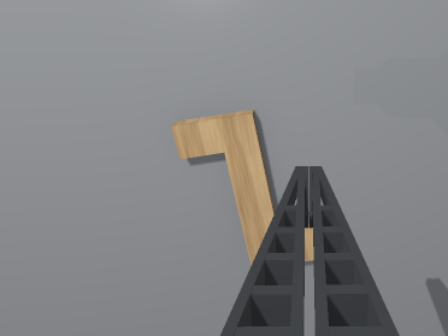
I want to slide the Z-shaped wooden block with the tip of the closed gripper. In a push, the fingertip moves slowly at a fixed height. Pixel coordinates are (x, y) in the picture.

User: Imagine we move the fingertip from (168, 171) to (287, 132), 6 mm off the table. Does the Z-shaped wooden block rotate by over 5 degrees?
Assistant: Yes.
